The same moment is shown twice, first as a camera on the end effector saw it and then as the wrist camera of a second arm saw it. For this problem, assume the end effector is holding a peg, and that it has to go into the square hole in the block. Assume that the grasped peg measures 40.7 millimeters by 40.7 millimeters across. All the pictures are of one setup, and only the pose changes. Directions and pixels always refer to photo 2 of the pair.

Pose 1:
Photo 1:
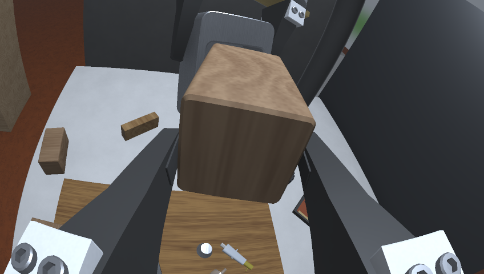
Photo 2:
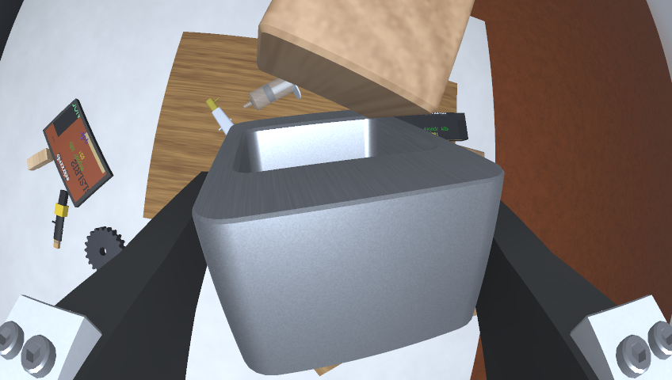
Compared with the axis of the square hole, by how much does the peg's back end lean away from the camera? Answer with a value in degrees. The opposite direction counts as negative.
18
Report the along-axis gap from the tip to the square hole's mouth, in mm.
12.8

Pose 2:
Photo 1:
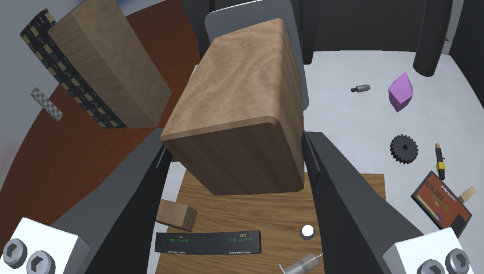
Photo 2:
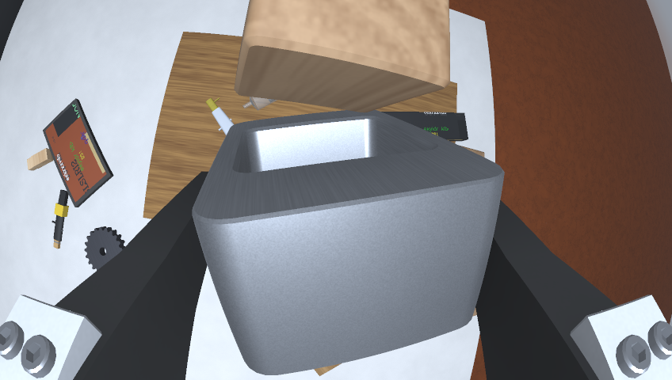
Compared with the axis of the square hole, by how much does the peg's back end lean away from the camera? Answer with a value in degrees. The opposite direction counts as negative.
20
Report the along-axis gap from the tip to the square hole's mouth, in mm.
12.6

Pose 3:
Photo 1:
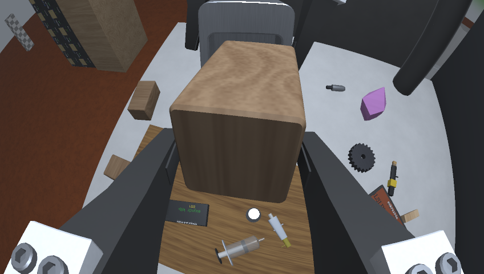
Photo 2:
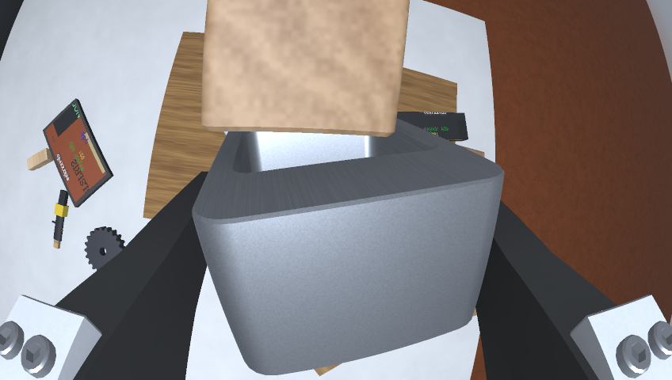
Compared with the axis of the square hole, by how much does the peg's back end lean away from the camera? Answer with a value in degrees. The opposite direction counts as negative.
1
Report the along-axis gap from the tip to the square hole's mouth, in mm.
4.9

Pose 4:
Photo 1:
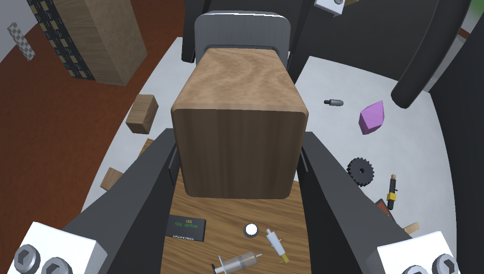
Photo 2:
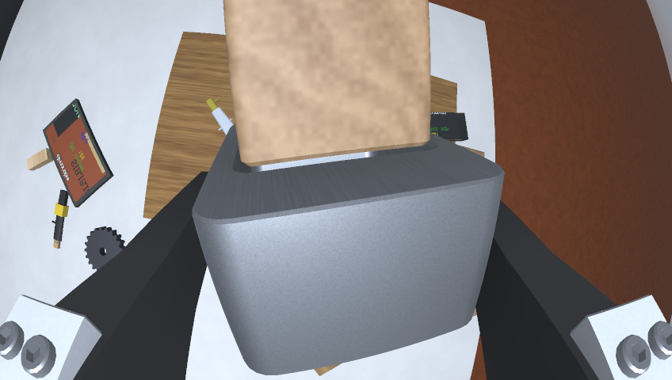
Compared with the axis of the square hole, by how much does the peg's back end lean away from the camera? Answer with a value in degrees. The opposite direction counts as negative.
0
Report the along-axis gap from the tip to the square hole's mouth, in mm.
0.2

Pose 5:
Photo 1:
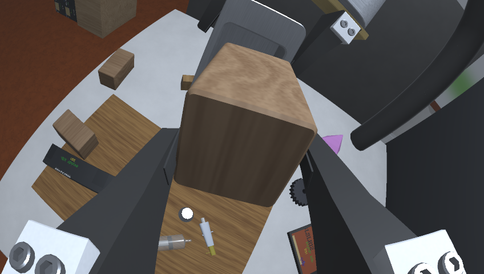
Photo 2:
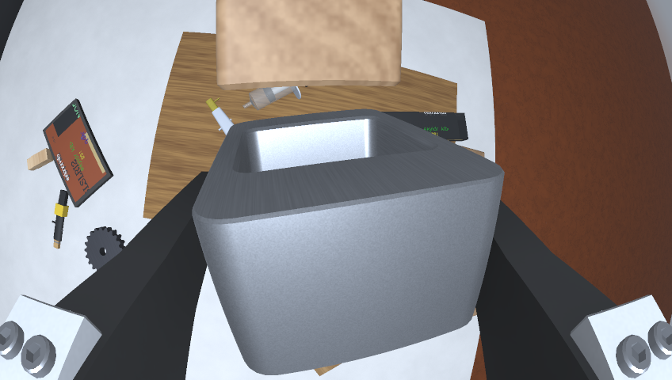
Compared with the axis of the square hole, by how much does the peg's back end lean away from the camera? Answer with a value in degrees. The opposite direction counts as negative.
2
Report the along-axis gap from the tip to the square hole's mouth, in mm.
13.8

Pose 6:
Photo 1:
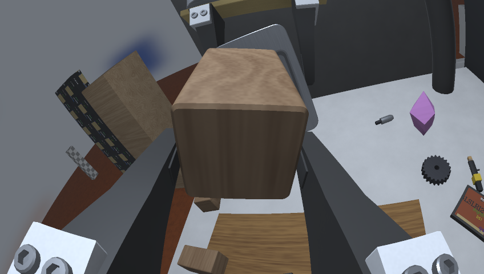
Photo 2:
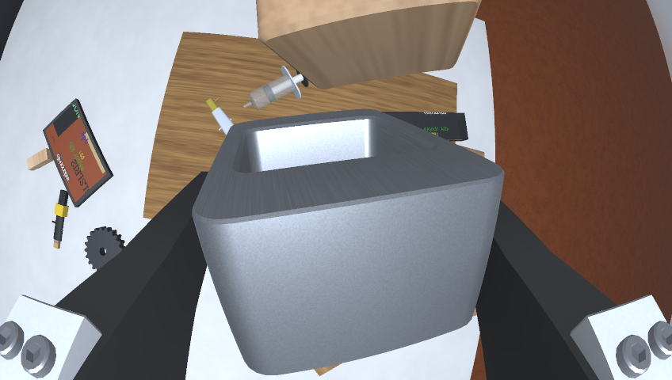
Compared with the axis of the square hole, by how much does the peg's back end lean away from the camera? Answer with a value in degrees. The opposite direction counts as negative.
21
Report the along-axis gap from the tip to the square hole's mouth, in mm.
20.1
